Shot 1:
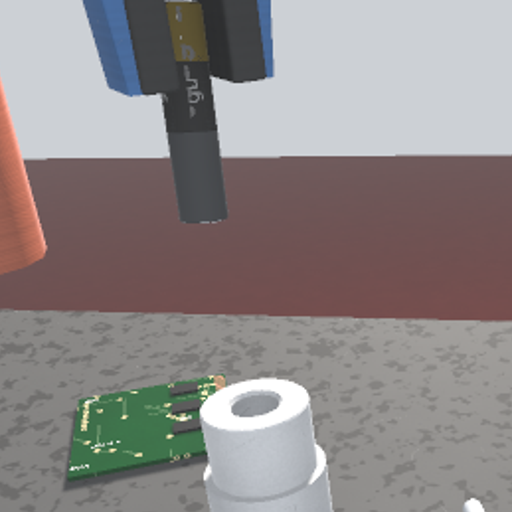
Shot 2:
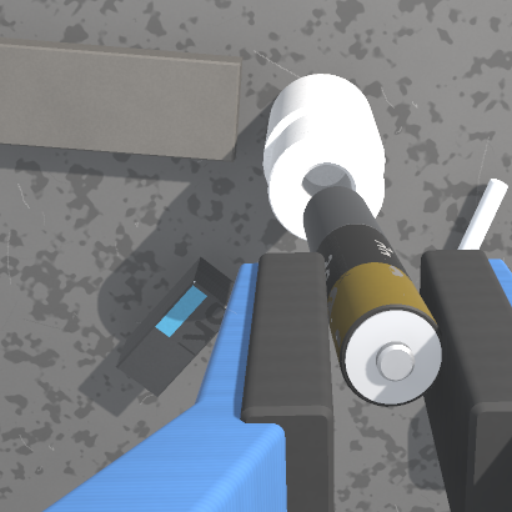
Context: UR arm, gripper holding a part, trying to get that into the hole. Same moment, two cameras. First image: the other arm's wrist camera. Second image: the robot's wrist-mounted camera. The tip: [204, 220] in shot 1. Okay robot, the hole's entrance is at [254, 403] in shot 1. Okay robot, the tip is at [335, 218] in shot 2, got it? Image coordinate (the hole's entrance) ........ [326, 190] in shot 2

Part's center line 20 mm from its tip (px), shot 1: [191, 125]
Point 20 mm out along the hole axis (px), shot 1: [241, 324]
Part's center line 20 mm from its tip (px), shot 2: [355, 265]
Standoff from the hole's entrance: 41.1 mm
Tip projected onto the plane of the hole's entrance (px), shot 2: [327, 137]
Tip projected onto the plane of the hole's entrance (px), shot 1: [234, 384]
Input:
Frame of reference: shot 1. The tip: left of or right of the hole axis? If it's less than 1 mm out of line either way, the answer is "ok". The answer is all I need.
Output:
Left
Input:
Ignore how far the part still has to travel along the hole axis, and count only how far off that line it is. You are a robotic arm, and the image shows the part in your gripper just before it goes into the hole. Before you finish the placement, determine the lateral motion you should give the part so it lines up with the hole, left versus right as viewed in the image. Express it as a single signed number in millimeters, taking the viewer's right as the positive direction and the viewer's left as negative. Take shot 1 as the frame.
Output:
+3.8 mm
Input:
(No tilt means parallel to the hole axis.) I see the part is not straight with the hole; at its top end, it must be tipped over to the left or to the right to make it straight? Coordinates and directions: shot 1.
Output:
It must be tipped to the left.
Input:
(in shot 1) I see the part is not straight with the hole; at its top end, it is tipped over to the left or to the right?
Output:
It is tipped to the right.
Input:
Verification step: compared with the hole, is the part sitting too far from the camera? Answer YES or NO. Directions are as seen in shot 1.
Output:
YES
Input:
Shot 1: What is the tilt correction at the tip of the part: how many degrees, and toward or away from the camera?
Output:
8° away from the camera
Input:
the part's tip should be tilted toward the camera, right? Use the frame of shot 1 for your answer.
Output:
no
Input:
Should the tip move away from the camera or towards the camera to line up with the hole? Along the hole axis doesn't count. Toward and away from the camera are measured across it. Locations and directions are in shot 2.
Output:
Away
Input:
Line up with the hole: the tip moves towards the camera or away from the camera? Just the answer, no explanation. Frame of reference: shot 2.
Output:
Away
